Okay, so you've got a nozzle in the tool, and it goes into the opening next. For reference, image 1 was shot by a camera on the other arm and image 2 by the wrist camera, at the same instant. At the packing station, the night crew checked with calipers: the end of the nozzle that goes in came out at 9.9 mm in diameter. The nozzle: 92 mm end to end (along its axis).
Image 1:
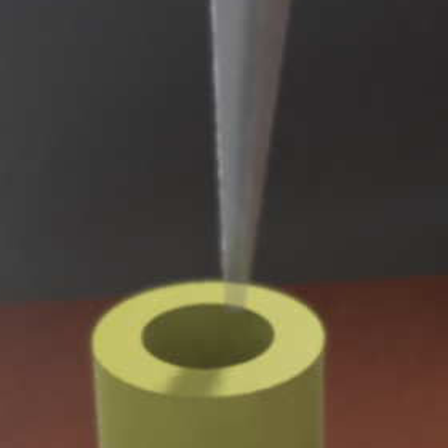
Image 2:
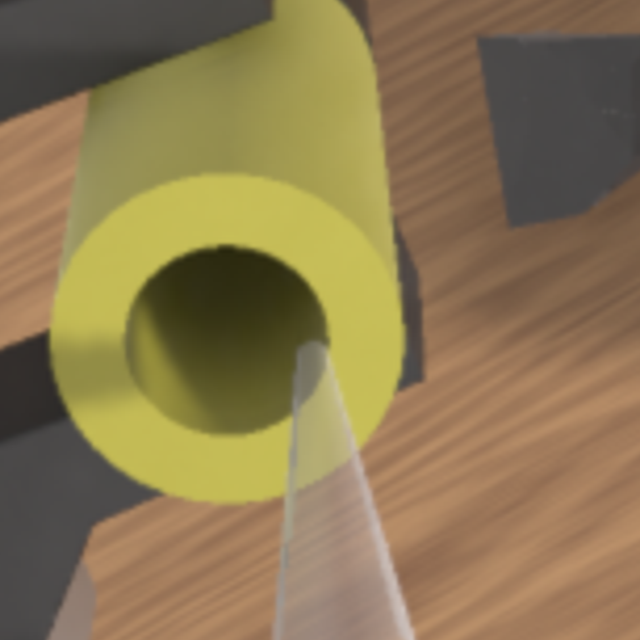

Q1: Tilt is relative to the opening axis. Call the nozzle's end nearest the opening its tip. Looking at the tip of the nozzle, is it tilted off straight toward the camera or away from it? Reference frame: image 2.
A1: Toward

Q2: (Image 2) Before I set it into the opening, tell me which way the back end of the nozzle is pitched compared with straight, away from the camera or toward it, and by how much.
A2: Away from the camera by 3°

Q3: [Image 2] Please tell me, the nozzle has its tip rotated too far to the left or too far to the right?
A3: Too far to the left.

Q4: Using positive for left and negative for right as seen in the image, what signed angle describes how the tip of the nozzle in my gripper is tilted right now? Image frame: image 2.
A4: 2°

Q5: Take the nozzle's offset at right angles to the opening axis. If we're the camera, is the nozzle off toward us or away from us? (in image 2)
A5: away from us

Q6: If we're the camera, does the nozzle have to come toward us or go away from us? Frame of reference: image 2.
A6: toward us
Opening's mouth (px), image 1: (207, 334)
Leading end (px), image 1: (235, 308)
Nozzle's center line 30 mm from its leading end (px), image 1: (249, 21)
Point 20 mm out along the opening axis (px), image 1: (201, 143)
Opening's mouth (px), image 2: (226, 341)
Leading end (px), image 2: (312, 355)
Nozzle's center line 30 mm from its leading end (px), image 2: (339, 606)
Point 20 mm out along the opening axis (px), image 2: (222, 479)
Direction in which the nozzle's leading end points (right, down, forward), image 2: [-0.01, -0.34, 0.94]
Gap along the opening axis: 0.2 mm
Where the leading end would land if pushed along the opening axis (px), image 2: (312, 354)
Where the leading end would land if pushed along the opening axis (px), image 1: (235, 310)

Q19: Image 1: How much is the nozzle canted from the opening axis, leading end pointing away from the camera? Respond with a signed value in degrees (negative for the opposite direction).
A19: -1
